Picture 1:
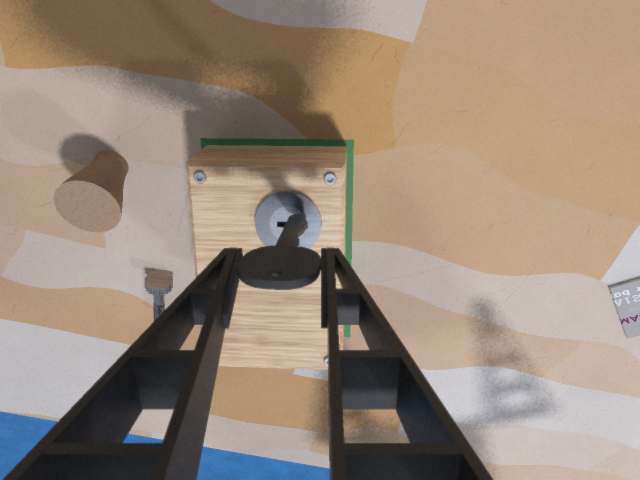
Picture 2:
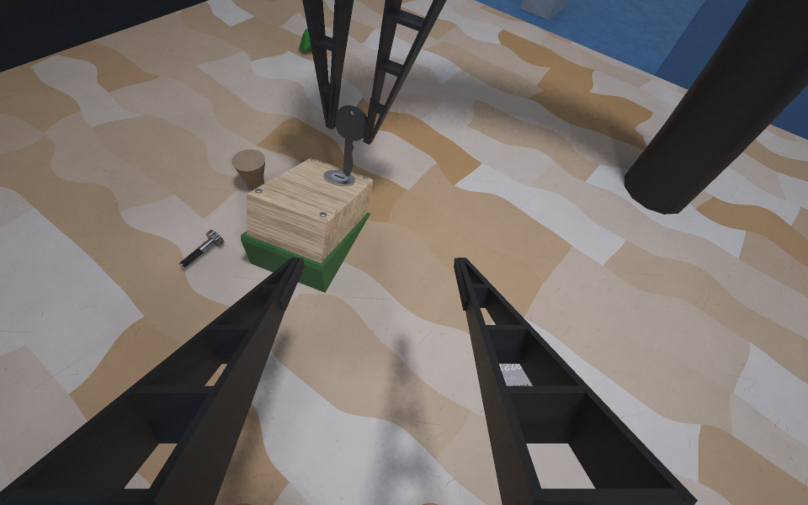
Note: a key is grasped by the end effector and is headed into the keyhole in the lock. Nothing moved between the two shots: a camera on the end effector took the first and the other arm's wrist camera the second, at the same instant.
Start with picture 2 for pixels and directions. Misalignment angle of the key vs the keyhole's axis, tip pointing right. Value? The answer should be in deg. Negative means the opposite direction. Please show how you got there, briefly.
Tip at [348, 175]
50 mm back along its center line: [352, 113]
If it were straight, that would be at [357, 114]
The difference has a component of 5.8 px left
At about 1.38 px/mm, that's 5.8 / 1.38 = 4.2 mm
Its tail end leans asin(4.2 / 50) = 5° that way, so its tip points right
=> +5

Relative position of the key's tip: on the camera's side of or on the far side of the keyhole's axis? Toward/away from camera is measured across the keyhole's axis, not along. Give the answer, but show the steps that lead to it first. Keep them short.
Picture 2: tip at [348, 175], keyhole at [339, 176]
Picture 1: tip at [301, 215], keyhole at [288, 224]
Let g be the gap along the axis, d the offset away from picture 2's camera, and s the offset to the right in picture 2
s ≈ 6.4 mm
In picture 2 it looks 1.9 mm out along the axis: 0.91 g + 0.41 d = 1.9
In picture 1 it looks -4.8 mm out along the axis: 0.33 g - 0.72 d - 0.61 s = -4.8
Solving: g = 1.3 mm, d = 1.8 mm
=> Far side

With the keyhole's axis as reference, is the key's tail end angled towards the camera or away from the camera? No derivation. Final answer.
Towards
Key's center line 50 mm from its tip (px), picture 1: [275, 276]
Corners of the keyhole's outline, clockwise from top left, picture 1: [276, 221], [299, 221], [299, 227], [276, 227]
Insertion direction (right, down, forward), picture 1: [0.06, -0.34, 0.94]
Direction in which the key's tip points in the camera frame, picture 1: [0.12, -0.40, 0.91]
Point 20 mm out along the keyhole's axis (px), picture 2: [343, 153]
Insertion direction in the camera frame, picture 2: [-0.23, 0.81, 0.55]
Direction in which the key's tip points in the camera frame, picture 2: [-0.15, 0.79, 0.59]
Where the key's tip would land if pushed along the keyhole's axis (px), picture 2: [347, 177]
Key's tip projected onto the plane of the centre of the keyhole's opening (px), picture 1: [301, 214]

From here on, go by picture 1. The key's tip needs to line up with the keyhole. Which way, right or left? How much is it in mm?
Left, 3.8 mm
